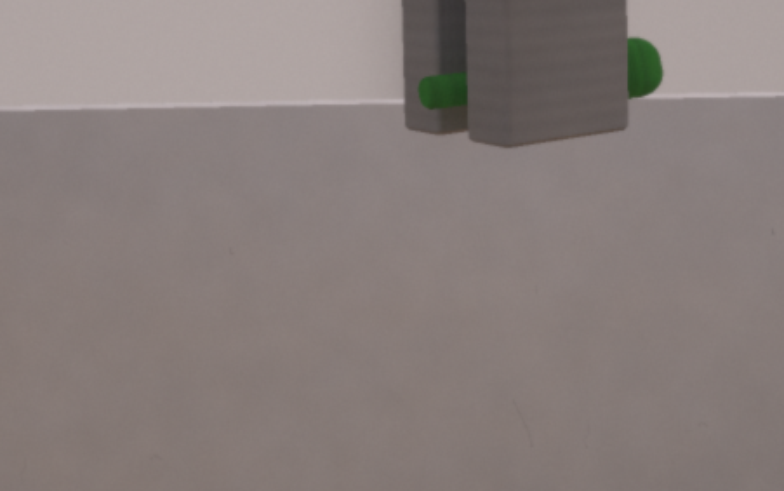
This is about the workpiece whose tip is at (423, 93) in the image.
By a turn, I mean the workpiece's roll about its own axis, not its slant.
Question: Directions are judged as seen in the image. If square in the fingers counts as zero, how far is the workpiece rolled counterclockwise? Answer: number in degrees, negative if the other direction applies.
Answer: 13
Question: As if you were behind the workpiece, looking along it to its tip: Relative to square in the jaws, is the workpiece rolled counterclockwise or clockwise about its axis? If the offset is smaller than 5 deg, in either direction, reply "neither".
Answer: Clockwise
